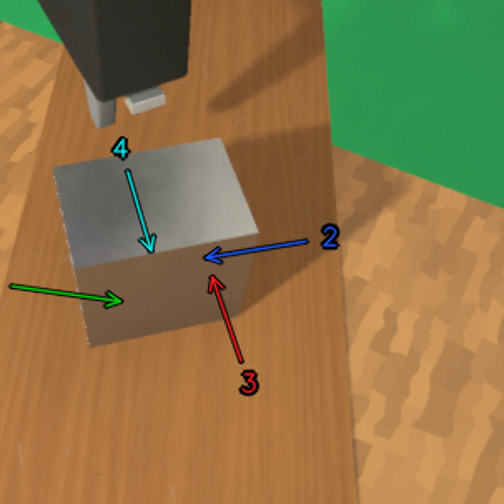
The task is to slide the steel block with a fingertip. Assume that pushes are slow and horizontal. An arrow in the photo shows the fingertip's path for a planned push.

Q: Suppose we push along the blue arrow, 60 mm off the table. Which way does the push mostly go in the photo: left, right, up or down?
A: left

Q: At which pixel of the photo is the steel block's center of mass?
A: (152, 247)

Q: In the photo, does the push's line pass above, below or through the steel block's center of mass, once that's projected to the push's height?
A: Below it

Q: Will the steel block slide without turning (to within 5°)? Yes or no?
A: No
